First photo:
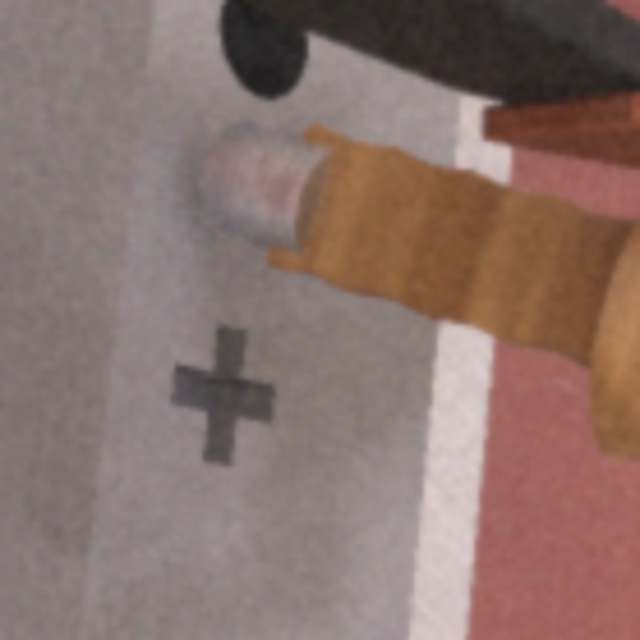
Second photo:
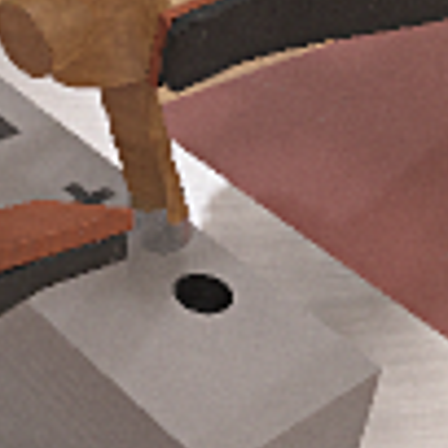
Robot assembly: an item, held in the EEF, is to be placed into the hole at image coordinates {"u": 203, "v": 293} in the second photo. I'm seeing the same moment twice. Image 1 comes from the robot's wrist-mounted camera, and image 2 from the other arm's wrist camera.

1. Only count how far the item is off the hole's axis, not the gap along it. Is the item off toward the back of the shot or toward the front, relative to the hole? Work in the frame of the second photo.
Toward the back
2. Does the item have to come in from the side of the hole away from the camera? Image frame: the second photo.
Yes
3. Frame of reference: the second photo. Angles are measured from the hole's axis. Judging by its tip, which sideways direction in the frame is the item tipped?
Right
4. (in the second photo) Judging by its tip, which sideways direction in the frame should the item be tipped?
Left
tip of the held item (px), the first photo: (234, 176)
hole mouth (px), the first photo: (265, 37)
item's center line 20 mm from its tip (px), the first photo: (450, 244)
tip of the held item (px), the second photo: (167, 237)
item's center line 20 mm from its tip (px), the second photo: (142, 143)
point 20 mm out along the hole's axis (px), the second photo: (221, 199)
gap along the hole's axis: 1.8 mm
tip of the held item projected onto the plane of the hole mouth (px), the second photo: (166, 245)
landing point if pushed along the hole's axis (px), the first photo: (217, 177)
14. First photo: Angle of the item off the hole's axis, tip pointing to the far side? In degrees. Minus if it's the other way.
-8
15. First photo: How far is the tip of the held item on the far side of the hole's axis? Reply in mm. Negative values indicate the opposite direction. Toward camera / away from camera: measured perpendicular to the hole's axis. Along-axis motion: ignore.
-7.8
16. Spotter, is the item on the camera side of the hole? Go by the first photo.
Yes
